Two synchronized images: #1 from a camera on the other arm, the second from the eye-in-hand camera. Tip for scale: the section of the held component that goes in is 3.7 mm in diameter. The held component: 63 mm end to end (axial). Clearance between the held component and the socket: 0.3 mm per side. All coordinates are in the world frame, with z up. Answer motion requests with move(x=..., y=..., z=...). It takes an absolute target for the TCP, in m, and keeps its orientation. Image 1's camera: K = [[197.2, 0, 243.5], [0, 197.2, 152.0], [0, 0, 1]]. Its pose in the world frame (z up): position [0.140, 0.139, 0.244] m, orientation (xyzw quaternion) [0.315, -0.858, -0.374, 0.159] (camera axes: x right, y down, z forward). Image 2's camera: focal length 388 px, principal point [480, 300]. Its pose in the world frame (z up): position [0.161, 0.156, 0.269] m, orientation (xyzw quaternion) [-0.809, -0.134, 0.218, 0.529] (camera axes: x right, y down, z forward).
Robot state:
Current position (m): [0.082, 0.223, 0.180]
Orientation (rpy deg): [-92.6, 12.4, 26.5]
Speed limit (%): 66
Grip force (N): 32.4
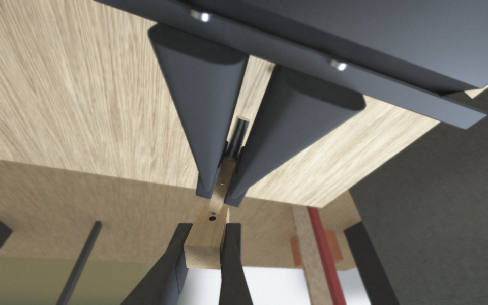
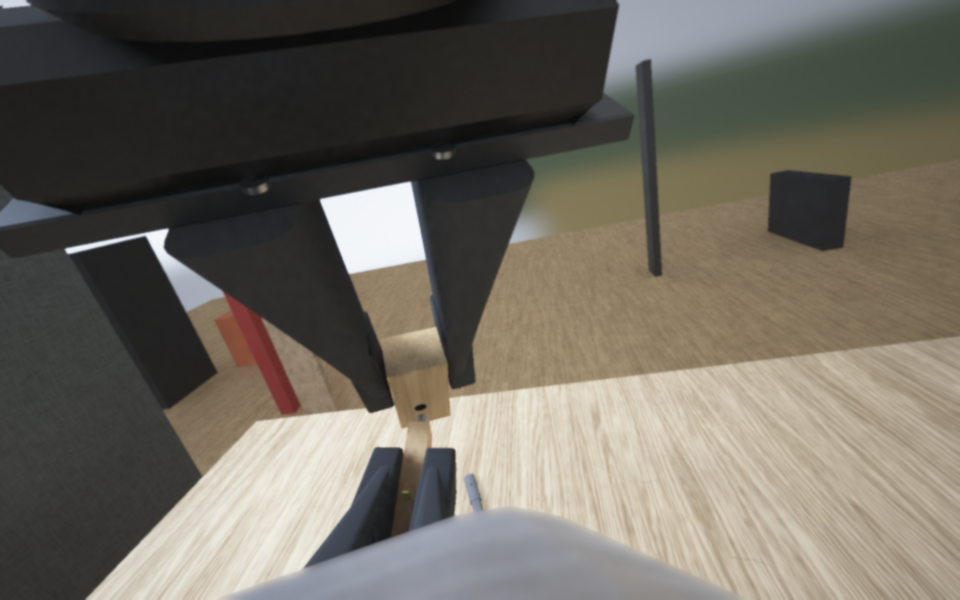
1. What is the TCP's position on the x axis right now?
0.082
